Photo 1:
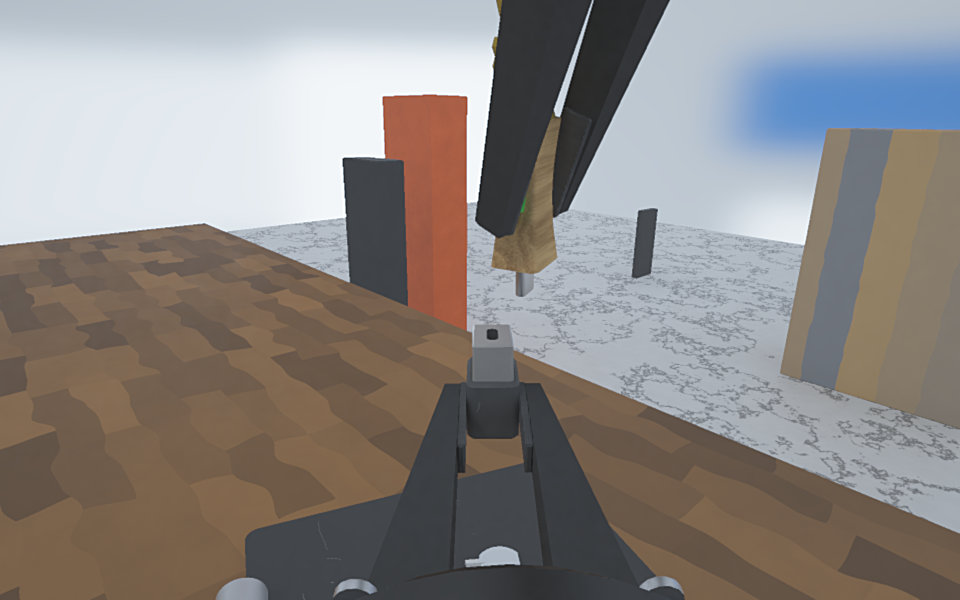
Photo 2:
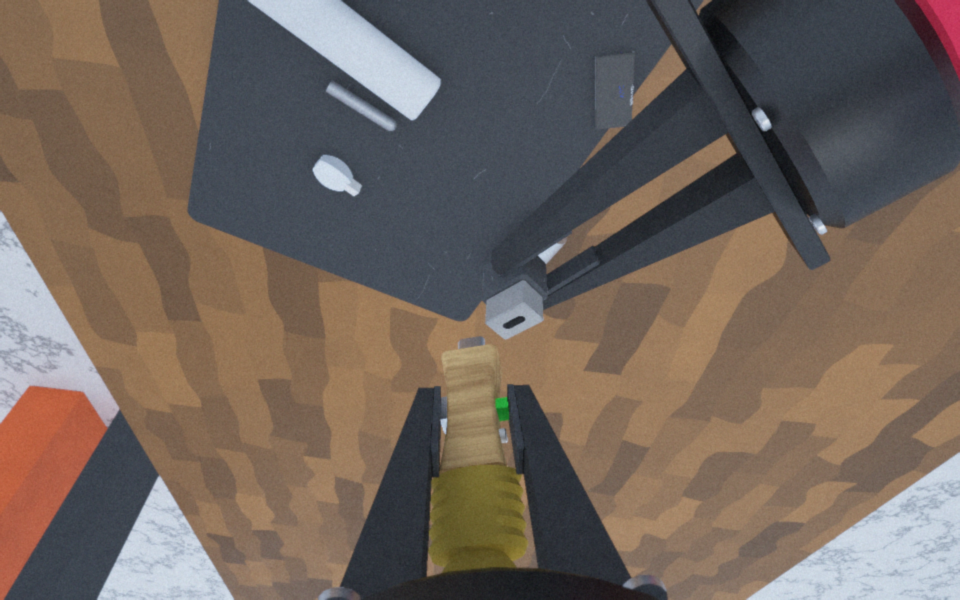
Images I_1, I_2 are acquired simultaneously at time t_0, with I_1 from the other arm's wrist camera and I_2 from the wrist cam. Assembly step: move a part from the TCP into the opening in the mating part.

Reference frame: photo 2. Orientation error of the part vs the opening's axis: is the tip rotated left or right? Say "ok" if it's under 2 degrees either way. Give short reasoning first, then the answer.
Tip at (471, 340)
50 mm back along its center line: (477, 518)
If it were straight, that would be at (457, 522)
The difference has a component of 19.5 px right
At about 4.78 px/mm, that's 19.5 / 4.78 = 4.1 mm
Its back end leans asin(4.1 / 50) = 5° that way, so its tip points left
Answer: left

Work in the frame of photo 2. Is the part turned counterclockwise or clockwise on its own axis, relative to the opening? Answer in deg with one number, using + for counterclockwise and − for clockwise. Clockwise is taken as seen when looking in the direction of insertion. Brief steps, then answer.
Across its tip, its midline runs from (458, 342) to (484, 338)
Matched to the opening, that would run from (461, 346) to (481, 334)
So it's rolled about 29° clockwise
Answer: -29

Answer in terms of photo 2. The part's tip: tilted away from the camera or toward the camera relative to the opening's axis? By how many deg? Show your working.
If it were straight, the part would be seen about 50° from end-on
It's seen about 48° from end-on
Its back end leans 50 - 48 = 2° toward the camera, so its tip points away from the camera
Answer: 2 degrees away

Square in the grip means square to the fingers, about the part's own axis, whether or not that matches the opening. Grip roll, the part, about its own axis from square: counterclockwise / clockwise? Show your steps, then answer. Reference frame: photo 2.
Across its tip, its midline runs from (458, 342) to (484, 338)
Square in the fingers, that would run from (458, 340) to (484, 340)
So it's rolled about 11° counterclockwise
Answer: counterclockwise

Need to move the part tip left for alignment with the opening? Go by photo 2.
no
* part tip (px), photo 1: (524, 291)
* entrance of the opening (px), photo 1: (492, 334)
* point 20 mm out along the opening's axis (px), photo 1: (492, 252)
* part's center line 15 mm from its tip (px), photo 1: (524, 233)
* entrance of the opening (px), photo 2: (514, 322)
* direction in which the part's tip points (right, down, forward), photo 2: [-0.03, -0.69, 0.73]
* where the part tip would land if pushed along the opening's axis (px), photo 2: (473, 318)
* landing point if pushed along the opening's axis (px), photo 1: (524, 322)
